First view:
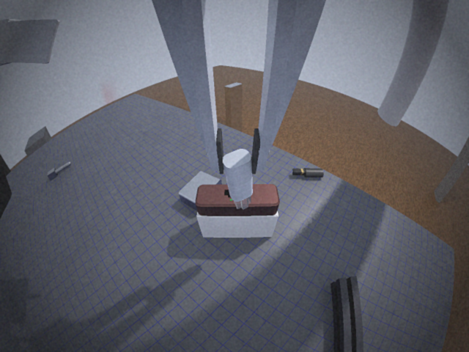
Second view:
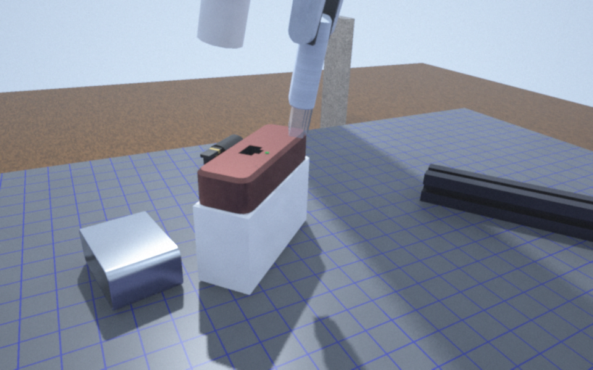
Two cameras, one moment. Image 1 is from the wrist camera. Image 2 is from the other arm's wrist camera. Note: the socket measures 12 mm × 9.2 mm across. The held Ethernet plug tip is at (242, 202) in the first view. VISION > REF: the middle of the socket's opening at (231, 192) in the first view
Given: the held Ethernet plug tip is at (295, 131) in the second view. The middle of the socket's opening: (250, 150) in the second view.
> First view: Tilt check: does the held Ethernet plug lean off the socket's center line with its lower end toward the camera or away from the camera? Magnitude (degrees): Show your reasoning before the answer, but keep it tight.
If it were straight, the held Ethernet plug would be seen about 38° from end-on
It's seen about 28° from end-on
Its rear end leans 38 - 28 = 10° toward the camera, so its lower end points away from the camera
Answer: away, 10°

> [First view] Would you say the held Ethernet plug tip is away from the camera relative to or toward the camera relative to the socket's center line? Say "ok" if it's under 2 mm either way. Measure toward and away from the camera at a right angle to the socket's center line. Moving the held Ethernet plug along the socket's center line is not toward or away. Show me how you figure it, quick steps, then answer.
The first view: lower end at (242, 202), socket at (231, 192)
The second view: lower end at (295, 131), socket at (250, 150)
Let g be the gap along the axis, d the offset away from the first view's camera, and s the offset to the right in the first view
s ≈ 9.3 mm
In the first view it looks -8.4 mm out along the axis: 0.66 g + 0.75 d - 0.03 s = -8.4
In the second view it looks 8.6 mm out along the axis: 0.93 g + 0.17 d + 0.33 s = 8.6
Solving: g = 9.4 mm, d = -19.1 mm
Answer: toward

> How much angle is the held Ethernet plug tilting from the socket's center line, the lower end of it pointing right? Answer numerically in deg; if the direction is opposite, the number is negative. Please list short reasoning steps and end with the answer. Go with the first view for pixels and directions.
Lower end at (242, 202)
50 mm back along its center line: (237, 161)
If it were straight, that would be at (243, 150)
The difference has a component of 7.2 px left
At about 1.75 px/mm, that's 7.2 / 1.75 = 4.1 mm
Its rear end leans asin(4.1 / 50) = 5° that way, so its lower end points right
Answer: 5

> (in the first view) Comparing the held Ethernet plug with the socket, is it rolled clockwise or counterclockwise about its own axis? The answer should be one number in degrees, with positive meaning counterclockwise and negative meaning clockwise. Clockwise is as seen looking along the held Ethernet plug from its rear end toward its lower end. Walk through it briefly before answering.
Across its lower end, its midline runs from (235, 205) to (249, 199)
Matched to the socket, that would run from (235, 203) to (250, 202)
So it's rolled about 25° counterclockwise
Answer: 25
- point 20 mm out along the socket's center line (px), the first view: (230, 176)
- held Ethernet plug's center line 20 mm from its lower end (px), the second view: (303, 91)
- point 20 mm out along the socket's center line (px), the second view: (250, 109)
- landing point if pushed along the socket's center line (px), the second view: (294, 150)
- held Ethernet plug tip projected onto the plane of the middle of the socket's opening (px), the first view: (242, 209)
